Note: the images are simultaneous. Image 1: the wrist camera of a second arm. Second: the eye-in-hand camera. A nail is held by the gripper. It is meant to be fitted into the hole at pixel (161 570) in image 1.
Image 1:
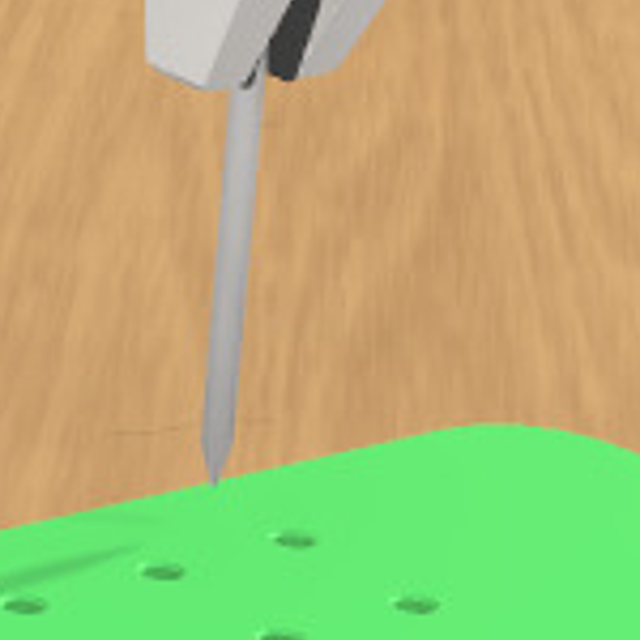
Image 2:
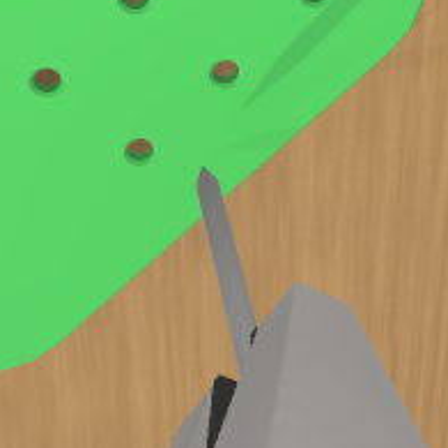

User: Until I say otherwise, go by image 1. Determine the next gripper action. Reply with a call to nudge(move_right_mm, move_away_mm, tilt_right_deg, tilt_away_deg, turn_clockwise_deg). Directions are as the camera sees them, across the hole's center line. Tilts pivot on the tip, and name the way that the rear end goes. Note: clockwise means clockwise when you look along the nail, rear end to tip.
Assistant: nudge(-2.9, -9.3, 3, 4, 0)
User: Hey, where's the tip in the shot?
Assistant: (213, 486)
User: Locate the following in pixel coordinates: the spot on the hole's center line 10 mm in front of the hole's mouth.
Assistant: (178, 443)
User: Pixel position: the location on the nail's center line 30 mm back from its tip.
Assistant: (245, 103)
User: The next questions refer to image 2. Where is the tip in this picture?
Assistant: (203, 167)
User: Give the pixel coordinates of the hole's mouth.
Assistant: (226, 73)
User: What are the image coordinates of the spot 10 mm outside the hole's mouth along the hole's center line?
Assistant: (236, 125)
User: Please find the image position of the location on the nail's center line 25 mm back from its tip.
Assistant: (240, 317)
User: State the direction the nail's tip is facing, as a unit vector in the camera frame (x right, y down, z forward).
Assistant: [-0.23, -0.40, 0.89]
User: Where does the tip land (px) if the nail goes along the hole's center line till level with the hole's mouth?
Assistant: (200, 150)
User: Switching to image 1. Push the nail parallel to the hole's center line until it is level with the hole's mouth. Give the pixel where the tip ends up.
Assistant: (207, 525)
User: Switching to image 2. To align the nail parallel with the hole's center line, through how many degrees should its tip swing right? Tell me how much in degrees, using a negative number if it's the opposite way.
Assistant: +3.2
